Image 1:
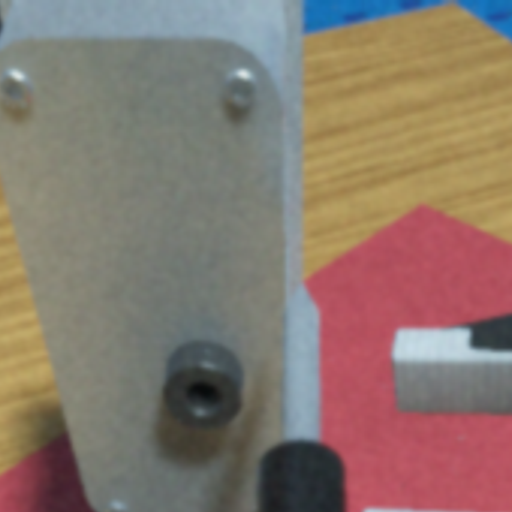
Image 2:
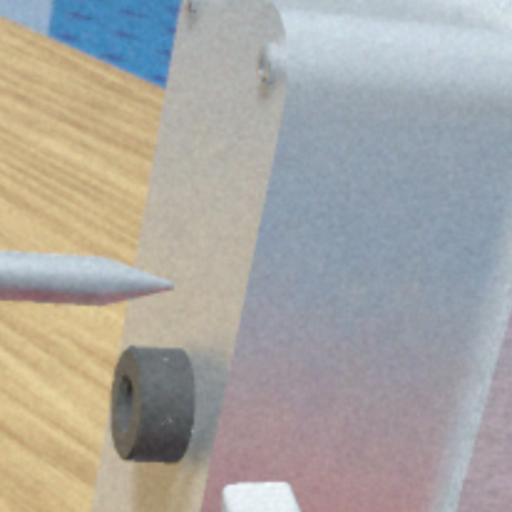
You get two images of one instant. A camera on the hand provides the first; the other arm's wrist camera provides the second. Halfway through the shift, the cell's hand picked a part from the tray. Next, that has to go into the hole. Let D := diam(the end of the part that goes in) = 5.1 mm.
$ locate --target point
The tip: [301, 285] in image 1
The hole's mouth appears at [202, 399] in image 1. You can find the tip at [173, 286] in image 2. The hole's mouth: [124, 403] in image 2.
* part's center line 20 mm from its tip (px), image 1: [301, 371]
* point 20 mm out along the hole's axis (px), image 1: [195, 481]
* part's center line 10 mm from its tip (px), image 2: [79, 280]
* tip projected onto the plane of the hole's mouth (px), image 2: [196, 287]
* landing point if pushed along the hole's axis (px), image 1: [301, 275]
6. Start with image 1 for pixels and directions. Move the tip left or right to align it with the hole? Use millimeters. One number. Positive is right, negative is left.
-15
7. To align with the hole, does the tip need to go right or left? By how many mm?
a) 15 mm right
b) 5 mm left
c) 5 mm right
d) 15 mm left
d
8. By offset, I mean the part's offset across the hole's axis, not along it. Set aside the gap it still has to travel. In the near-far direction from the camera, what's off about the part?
It's too near the camera.
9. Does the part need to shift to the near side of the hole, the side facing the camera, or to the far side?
far
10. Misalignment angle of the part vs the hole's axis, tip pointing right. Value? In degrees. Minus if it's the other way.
0.0
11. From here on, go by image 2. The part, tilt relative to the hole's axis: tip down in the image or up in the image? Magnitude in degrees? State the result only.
0.0°
